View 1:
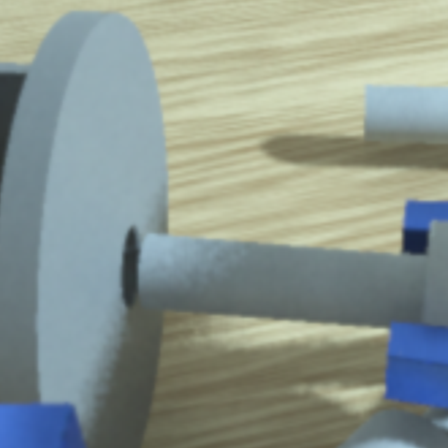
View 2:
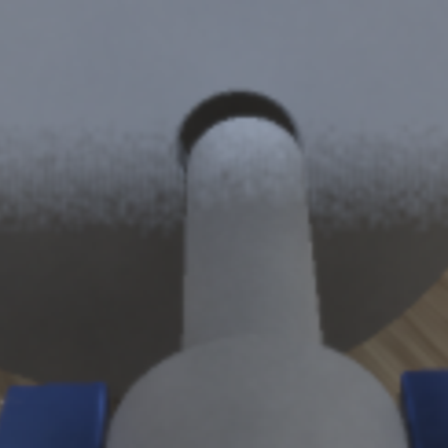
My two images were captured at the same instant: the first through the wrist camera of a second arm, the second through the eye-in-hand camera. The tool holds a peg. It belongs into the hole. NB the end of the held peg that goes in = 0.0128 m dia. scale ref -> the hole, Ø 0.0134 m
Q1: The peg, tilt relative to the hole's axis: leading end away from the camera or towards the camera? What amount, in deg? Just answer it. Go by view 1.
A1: 0.0°
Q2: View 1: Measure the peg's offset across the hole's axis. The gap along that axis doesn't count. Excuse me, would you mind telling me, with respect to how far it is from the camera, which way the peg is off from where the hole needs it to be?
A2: Too far from the camera
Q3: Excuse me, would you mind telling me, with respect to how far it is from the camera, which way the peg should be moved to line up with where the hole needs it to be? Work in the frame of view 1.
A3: Nearer the camera
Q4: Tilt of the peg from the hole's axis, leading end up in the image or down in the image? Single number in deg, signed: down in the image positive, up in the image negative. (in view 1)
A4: 0.0
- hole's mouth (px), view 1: (131, 267)
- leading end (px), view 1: (147, 271)
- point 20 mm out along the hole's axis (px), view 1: (248, 276)
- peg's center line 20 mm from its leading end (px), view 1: (262, 280)
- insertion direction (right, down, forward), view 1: [-0.99, -0.09, 0.05]
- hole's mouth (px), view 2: (237, 150)
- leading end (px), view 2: (245, 170)
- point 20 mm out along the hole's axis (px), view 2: (240, 246)
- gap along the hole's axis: 2 mm
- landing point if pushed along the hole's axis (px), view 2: (245, 160)
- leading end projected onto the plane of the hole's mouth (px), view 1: (133, 270)
